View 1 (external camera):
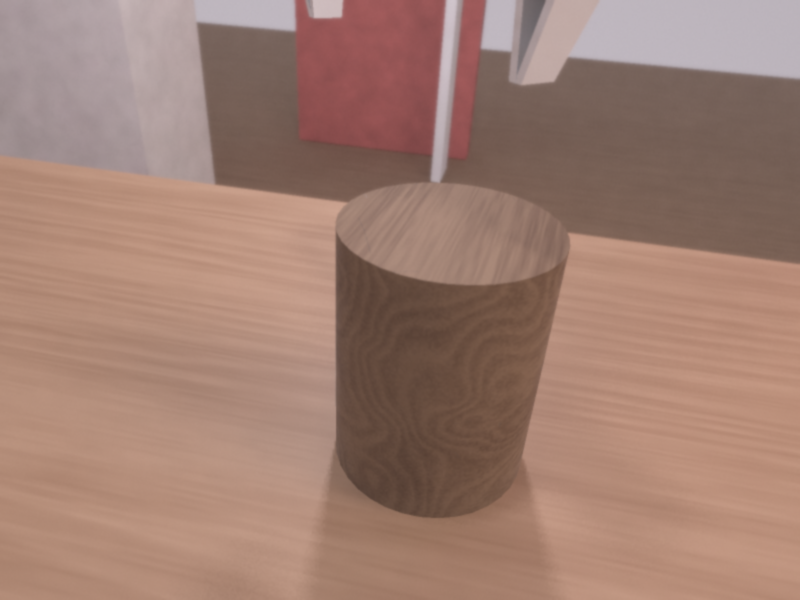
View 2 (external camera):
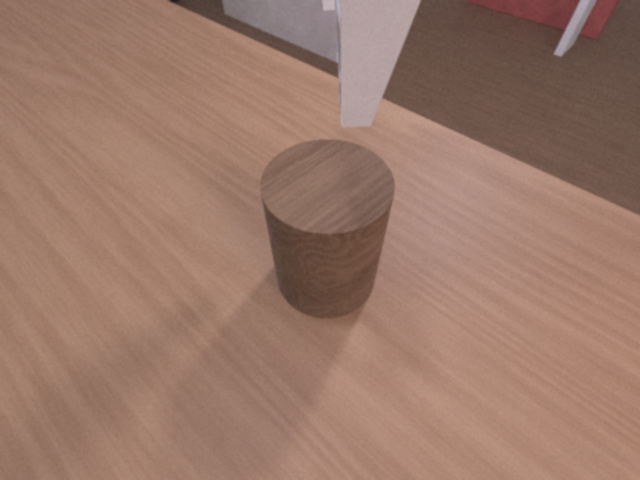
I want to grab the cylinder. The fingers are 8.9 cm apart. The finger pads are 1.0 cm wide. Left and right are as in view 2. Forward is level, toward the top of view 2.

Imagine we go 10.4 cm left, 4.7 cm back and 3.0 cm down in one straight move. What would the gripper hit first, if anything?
Nothing
